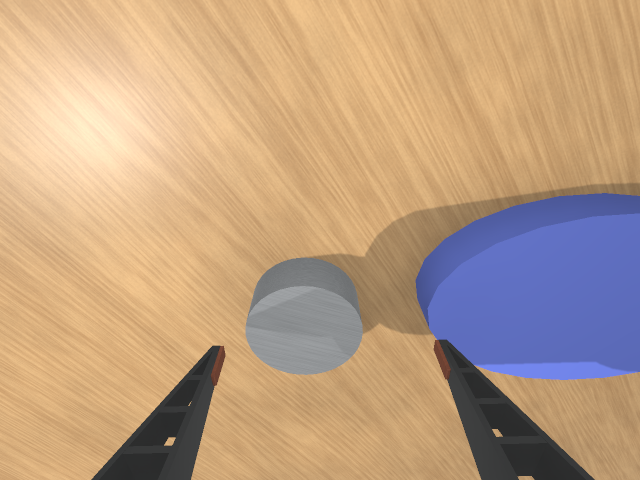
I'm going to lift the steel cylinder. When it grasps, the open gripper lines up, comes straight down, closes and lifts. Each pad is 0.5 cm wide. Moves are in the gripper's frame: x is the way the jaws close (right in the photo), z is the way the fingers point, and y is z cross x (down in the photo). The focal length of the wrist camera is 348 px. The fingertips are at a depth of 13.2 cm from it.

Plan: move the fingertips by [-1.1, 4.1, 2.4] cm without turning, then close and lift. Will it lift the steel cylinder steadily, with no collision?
No.

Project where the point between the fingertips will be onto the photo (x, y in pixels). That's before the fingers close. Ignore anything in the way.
[306, 372]

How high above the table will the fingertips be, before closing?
1.2 cm

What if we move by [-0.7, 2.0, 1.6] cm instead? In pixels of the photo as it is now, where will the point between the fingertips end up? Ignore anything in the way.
[313, 354]

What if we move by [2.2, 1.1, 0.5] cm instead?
[383, 355]
